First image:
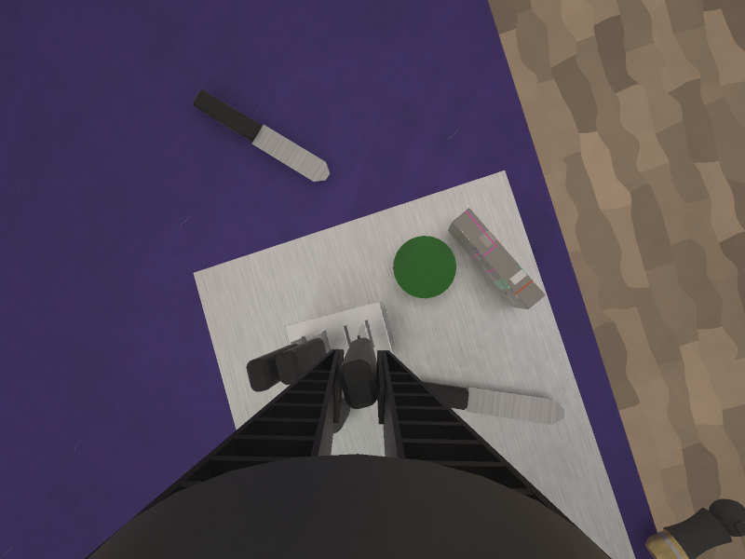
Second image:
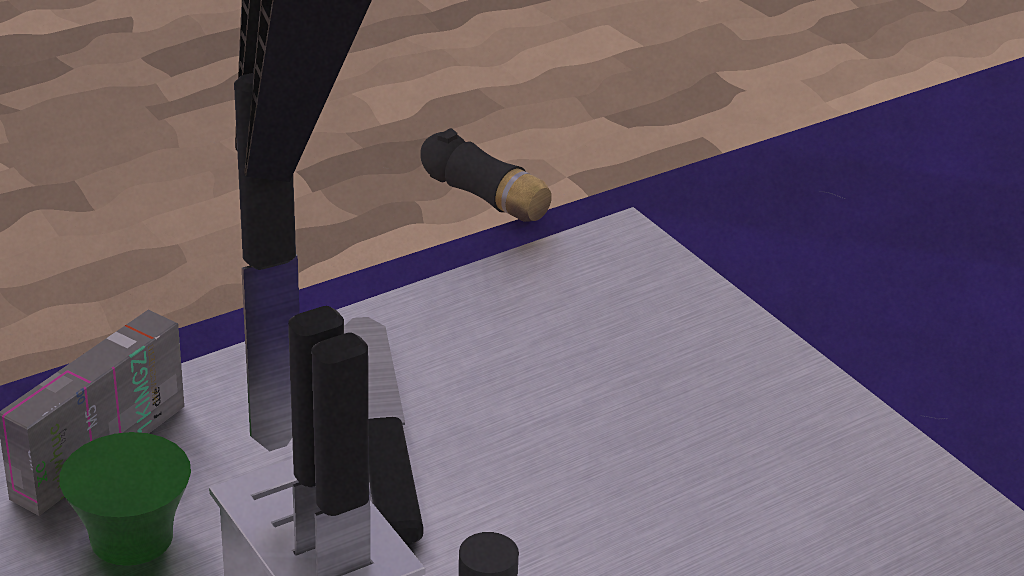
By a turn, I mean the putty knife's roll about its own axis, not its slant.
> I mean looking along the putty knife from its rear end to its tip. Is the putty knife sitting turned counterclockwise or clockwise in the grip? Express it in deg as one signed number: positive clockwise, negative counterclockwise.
-16
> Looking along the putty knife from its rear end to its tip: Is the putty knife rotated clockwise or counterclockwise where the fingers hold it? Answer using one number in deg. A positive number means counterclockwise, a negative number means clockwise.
16
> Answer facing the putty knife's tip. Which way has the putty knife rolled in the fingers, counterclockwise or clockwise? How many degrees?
clockwise, 16°
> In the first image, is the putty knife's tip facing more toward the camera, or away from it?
away
